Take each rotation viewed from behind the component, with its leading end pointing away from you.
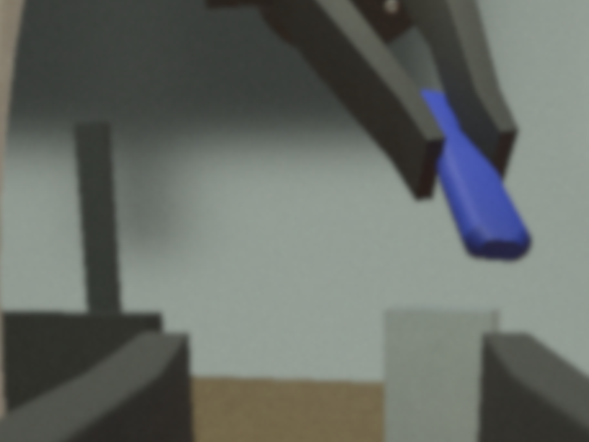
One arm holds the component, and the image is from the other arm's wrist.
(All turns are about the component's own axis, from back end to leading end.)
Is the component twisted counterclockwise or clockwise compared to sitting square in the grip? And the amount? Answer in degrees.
6.6° counterclockwise
